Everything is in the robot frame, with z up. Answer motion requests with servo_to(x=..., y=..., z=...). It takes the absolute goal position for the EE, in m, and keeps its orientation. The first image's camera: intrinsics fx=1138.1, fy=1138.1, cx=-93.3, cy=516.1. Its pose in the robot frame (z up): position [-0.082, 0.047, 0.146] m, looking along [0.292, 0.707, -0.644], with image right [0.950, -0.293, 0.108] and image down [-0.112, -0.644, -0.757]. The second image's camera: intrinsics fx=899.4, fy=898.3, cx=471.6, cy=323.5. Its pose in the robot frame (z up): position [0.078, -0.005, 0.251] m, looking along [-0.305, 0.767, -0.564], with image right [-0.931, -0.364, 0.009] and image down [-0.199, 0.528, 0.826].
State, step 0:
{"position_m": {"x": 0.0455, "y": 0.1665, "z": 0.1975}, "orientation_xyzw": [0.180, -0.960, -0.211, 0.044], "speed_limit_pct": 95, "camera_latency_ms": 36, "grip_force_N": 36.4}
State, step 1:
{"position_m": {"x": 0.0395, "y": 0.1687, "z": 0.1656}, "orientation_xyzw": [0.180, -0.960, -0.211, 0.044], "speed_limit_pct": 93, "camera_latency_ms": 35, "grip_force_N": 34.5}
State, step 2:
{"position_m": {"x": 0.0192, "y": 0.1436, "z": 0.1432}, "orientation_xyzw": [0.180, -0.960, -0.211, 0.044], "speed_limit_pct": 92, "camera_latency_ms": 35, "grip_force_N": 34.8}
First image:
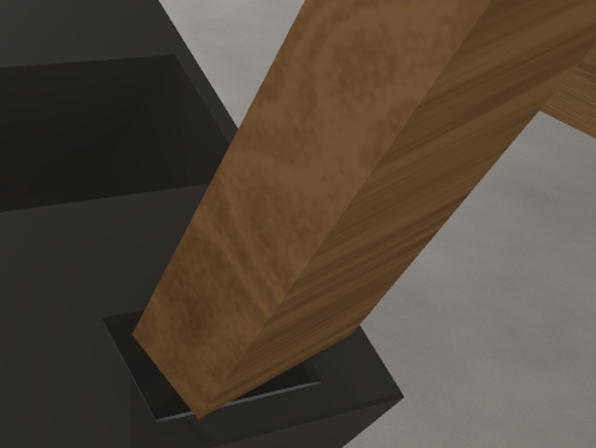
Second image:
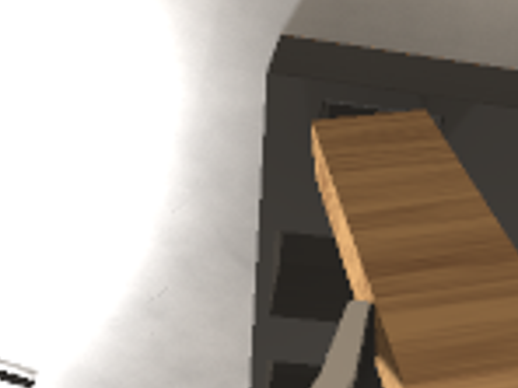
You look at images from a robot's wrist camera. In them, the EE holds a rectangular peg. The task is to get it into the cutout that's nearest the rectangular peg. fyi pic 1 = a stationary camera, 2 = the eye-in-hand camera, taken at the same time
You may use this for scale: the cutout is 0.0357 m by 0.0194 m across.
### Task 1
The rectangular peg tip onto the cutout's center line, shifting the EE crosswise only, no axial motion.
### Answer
servo_to(x=0.0163, y=0.1435, z=0.1434)

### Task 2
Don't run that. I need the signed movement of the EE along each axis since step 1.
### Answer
{"x": -0.0203, "y": -0.0251, "z": -0.0224}

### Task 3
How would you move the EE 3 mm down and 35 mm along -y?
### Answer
servo_to(x=0.0192, y=0.1086, z=0.1402)
